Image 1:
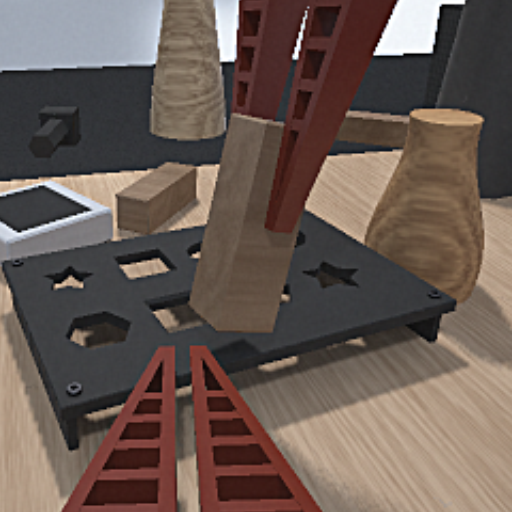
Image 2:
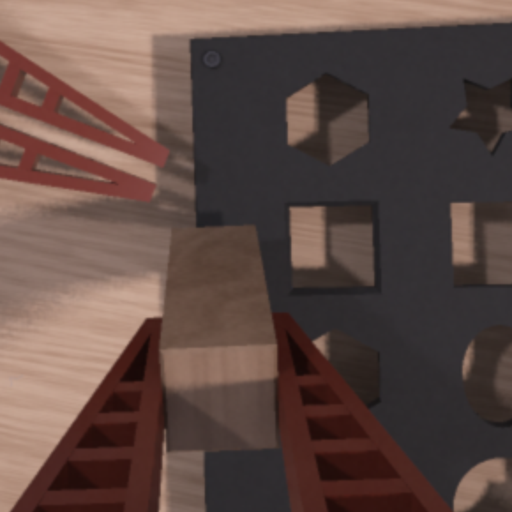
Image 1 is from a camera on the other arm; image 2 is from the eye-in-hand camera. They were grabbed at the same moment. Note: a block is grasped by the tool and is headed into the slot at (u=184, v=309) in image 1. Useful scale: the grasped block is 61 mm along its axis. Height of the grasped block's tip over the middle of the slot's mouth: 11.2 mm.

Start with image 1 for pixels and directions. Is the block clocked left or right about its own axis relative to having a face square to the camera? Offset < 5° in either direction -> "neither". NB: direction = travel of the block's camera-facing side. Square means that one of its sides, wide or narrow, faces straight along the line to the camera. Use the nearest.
Right
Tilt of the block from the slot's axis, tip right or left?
Left
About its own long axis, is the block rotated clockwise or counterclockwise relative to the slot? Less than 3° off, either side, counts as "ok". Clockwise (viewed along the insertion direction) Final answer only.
ok
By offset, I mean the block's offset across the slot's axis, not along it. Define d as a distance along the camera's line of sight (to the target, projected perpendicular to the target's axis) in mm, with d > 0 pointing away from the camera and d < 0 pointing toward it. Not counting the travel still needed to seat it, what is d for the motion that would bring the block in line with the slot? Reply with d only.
23.5
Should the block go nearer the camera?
No
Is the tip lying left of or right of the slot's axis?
Right
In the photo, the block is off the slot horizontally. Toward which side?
The right side
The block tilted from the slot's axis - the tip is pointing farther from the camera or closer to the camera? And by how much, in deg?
12° closer
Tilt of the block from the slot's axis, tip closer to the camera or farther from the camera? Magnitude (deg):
12° closer
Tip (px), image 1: [229, 319]
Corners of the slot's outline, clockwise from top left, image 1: [147, 301], [198, 290], [223, 317], [169, 330]
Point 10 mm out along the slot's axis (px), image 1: [184, 284]
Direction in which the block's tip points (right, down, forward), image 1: [-0.20, 0.95, 0.22]
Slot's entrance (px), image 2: [332, 248]
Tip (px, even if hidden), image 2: [215, 264]
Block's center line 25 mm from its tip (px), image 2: [217, 310]
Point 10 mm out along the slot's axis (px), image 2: [334, 252]
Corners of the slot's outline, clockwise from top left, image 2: [289, 207], [373, 205], [376, 288], [292, 290]
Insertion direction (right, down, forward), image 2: [0.11, 0.01, 0.99]
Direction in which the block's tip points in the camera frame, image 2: [0.00, -0.25, 0.97]
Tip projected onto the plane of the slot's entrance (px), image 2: [219, 259]
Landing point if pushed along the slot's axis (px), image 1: [227, 350]
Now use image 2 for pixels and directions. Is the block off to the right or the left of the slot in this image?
The left
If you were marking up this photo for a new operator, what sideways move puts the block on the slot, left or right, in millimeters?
Right, 27.4 mm
